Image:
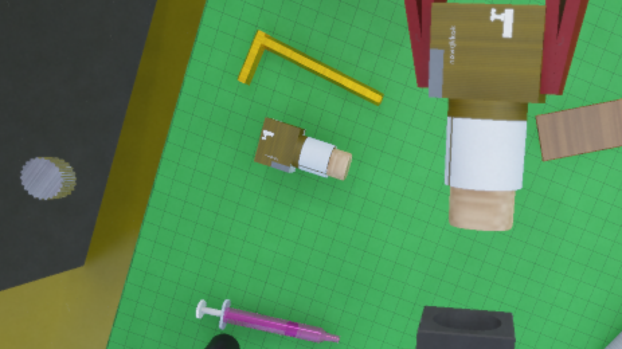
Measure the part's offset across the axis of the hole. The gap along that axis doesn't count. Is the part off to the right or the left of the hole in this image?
The right

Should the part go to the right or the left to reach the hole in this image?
The left

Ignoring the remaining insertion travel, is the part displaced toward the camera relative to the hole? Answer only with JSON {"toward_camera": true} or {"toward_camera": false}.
{"toward_camera": false}

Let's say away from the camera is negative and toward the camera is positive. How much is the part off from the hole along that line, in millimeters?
-3 mm

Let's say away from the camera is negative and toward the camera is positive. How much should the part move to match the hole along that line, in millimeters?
+3 mm
